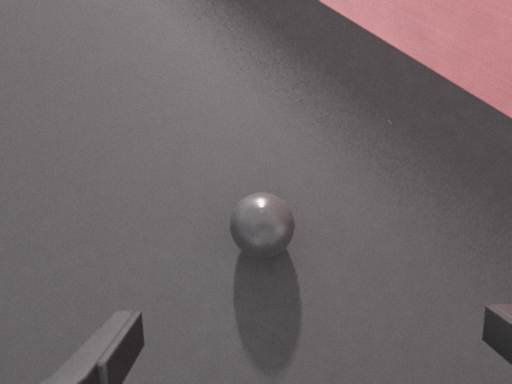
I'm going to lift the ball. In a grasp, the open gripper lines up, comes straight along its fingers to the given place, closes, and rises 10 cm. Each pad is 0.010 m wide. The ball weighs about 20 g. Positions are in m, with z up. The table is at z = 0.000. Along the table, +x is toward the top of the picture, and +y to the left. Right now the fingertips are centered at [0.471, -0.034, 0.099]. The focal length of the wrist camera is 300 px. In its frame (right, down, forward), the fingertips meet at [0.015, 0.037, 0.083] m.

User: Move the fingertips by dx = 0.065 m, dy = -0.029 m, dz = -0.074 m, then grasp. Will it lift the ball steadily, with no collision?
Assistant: No.

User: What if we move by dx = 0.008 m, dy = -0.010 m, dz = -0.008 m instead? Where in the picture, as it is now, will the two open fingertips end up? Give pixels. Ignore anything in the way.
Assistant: [190, 303] and [488, 297]

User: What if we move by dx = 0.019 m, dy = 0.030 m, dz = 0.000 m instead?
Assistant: [60, 263] and [360, 257]

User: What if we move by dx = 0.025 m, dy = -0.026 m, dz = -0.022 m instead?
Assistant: [242, 264] and [489, 259]
